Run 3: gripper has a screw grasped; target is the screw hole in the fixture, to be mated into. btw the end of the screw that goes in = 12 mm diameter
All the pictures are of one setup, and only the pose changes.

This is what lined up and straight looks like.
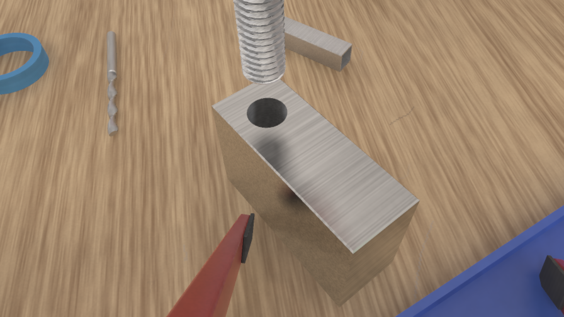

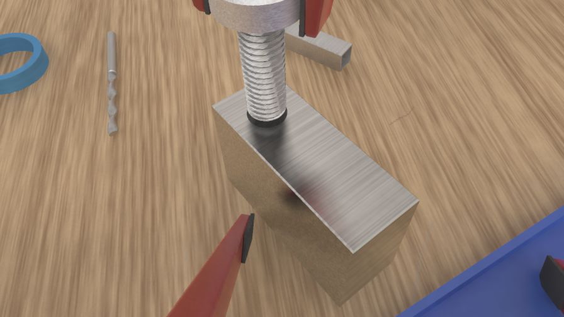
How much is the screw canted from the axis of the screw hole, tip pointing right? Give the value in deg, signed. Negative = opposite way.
0
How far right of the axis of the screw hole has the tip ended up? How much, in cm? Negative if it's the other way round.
0.00
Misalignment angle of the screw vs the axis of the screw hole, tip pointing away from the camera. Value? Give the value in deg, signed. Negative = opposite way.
0
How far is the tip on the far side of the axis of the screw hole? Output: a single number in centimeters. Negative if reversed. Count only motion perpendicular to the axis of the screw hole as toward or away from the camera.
-0.01
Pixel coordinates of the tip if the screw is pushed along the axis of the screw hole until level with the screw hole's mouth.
[267, 112]

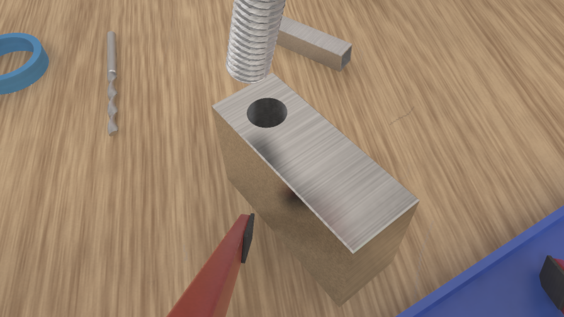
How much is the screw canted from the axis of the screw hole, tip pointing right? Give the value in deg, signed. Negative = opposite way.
-12
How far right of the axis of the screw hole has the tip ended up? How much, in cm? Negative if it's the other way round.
-0.44
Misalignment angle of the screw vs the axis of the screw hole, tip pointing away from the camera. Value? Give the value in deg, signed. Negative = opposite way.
5
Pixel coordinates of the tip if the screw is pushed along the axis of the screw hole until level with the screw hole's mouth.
[252, 112]

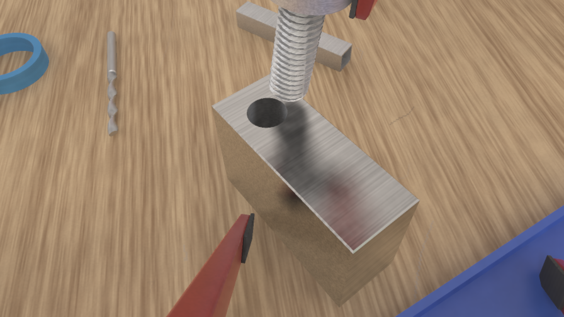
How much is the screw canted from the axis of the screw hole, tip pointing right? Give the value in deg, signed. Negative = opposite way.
-8
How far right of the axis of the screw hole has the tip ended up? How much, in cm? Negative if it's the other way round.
0.66
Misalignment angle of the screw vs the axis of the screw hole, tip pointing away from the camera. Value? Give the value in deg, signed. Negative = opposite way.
3
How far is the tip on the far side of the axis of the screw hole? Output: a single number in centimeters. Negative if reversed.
0.44
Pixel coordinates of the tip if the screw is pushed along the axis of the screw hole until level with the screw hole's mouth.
[288, 100]

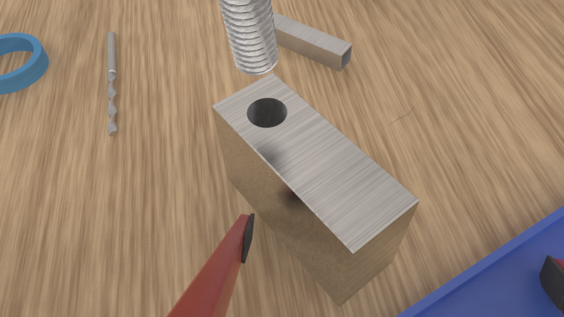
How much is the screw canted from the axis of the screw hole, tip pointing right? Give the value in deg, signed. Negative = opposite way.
4
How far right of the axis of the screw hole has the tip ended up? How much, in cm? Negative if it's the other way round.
-0.17
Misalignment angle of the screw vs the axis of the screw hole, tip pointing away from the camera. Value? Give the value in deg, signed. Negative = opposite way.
6
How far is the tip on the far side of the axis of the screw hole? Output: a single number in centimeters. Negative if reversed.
-0.04
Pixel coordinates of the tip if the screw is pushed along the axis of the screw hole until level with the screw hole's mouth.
[261, 113]

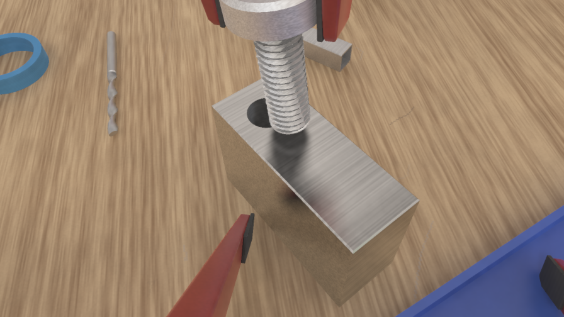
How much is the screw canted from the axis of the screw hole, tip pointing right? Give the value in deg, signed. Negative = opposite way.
5
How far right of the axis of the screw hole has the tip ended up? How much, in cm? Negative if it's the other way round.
0.67
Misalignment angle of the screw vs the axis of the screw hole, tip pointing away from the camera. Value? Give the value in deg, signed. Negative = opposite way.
-3
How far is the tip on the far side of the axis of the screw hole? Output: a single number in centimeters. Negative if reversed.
-0.65
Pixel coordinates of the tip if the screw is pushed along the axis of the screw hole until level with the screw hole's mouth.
[290, 127]

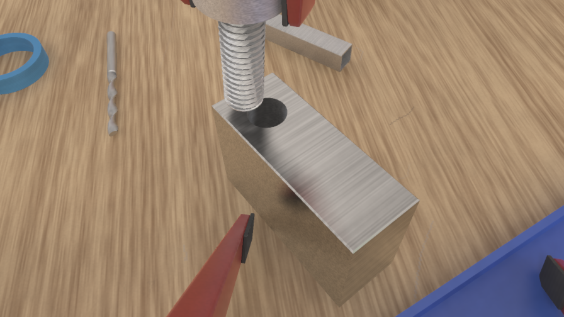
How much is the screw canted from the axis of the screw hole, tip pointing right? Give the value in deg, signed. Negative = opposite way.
-4
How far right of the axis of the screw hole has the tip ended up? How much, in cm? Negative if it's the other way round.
-0.64
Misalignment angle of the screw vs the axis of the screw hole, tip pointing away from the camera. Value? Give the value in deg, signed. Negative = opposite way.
2
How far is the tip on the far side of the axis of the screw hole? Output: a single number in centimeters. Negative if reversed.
0.33
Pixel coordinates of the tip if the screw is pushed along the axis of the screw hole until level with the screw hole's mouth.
[245, 106]
